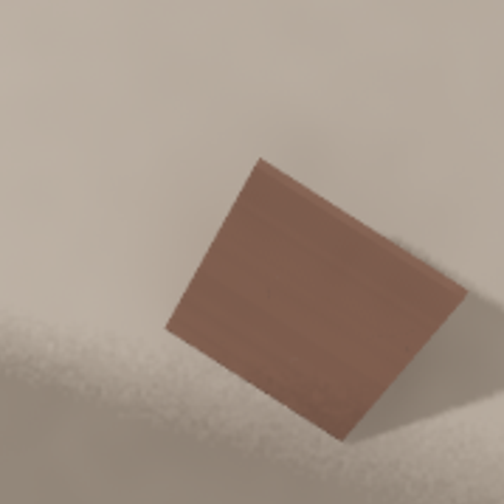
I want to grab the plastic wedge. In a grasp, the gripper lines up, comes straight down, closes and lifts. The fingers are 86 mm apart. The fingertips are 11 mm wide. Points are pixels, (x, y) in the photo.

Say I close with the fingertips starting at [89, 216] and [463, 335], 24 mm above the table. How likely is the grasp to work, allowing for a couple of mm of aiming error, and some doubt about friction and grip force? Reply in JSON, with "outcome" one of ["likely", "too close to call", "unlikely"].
{"outcome": "likely"}
